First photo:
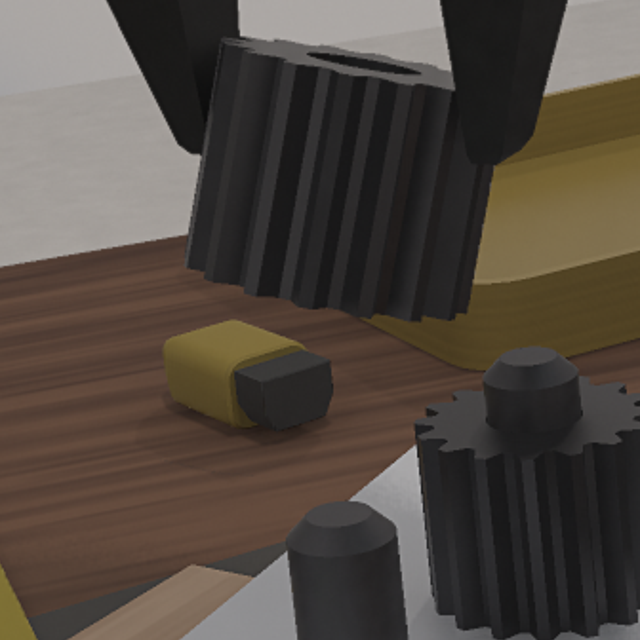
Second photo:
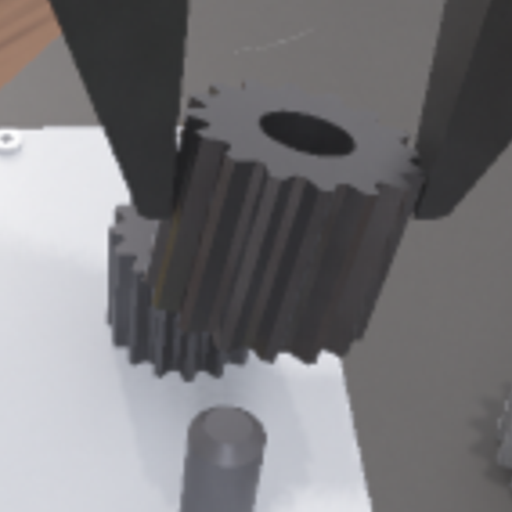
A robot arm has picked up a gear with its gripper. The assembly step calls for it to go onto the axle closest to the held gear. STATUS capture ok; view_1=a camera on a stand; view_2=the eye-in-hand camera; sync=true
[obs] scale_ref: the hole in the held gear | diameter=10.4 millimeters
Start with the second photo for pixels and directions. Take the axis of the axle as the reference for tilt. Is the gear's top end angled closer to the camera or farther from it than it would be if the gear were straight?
It's angled farther from the camera.
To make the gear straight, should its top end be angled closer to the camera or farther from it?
It should be angled closer to the camera.
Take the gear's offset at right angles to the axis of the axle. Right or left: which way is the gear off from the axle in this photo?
It's off to the right.
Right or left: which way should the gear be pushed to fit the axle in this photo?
It should be pushed to the left.
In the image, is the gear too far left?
No
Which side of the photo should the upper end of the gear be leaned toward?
The left.
